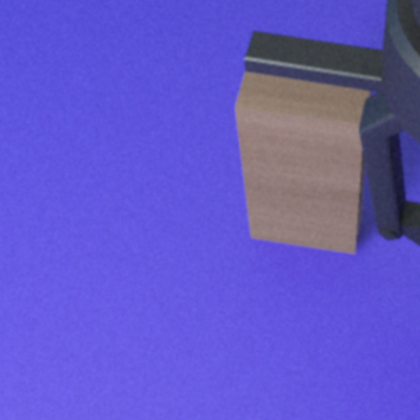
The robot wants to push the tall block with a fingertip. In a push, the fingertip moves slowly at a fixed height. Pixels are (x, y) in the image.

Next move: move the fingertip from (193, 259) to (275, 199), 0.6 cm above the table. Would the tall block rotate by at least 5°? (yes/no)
yes

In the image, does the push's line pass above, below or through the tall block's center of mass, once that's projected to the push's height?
Above it

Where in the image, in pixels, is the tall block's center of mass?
(305, 167)

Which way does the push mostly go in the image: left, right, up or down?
right
